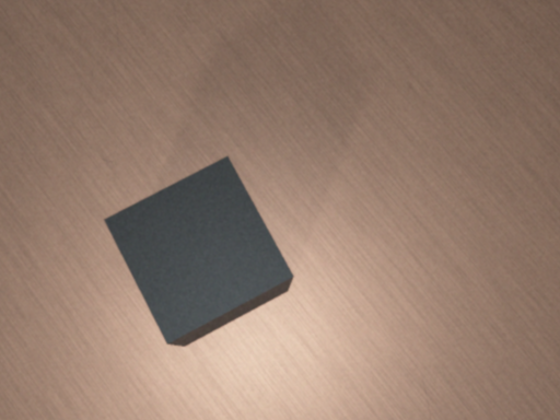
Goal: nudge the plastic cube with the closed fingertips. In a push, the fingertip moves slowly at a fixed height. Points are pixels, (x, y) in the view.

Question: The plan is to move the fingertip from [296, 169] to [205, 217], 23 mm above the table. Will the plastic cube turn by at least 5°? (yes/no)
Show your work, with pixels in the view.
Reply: In the view, it goes mostly left.
The center of mass is at [204, 258].
The push's line passes above the center of mass.
Pushing left, above the center of mass, turns it counterclockwise.
Answer: yes
